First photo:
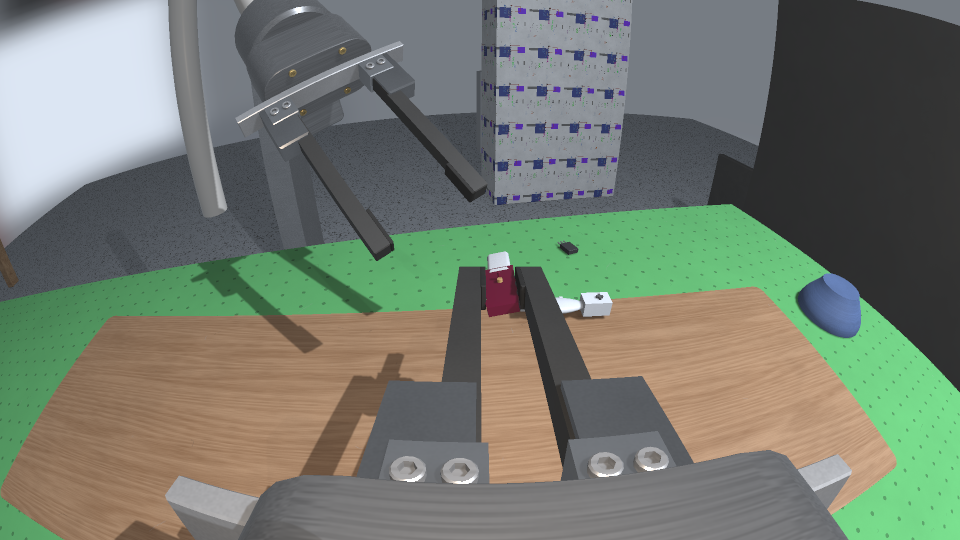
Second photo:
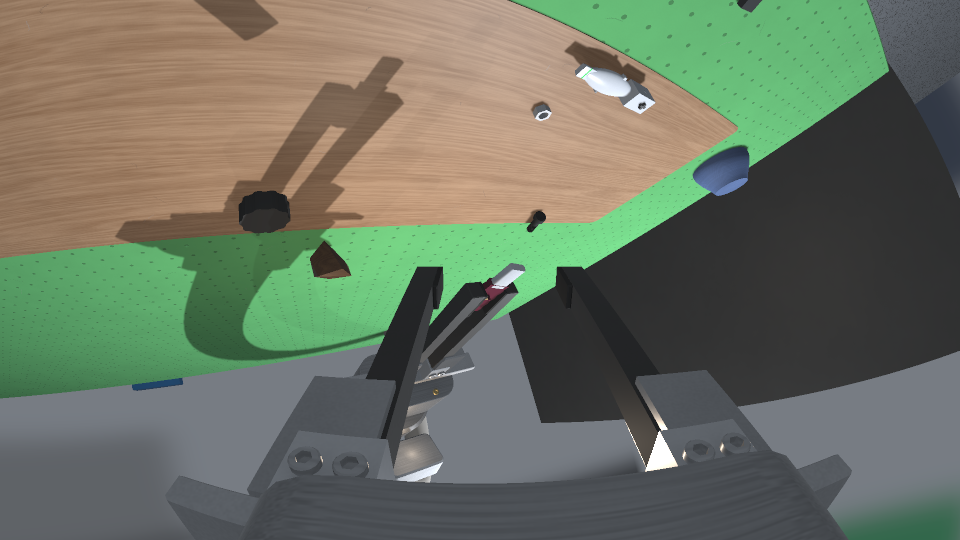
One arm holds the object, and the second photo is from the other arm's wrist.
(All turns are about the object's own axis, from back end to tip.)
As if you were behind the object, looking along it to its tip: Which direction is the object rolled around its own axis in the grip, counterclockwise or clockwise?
Counterclockwise

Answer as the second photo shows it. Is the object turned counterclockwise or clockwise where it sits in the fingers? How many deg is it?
Clockwise, 12°

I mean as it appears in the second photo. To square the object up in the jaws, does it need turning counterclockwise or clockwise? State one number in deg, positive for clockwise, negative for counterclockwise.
-12

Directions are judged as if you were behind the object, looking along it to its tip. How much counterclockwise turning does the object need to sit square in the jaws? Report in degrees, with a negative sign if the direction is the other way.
-12
